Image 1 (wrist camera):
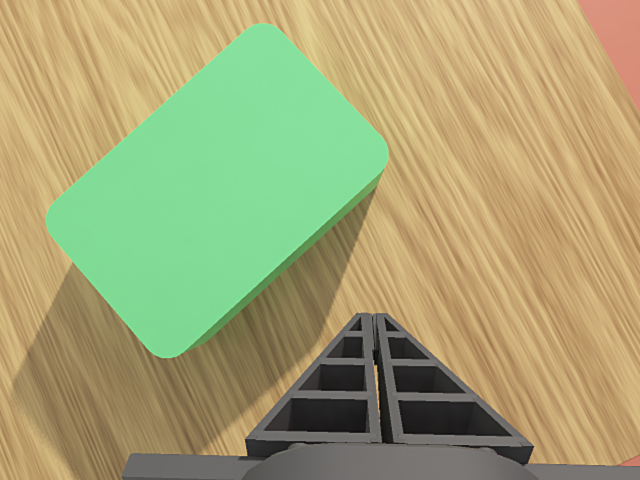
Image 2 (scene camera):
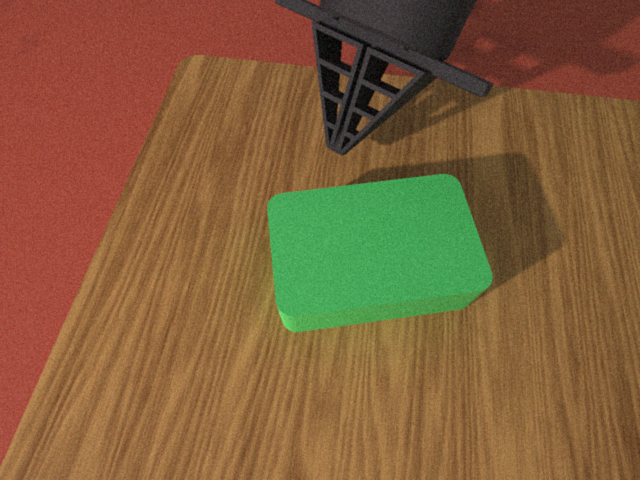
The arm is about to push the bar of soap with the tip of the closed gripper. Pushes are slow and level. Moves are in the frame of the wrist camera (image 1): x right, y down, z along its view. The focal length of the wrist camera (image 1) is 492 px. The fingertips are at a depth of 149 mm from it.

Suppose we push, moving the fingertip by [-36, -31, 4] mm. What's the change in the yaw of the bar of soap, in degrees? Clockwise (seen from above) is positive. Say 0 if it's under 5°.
0

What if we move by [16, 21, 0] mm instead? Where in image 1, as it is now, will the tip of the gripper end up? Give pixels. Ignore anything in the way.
[423, 390]
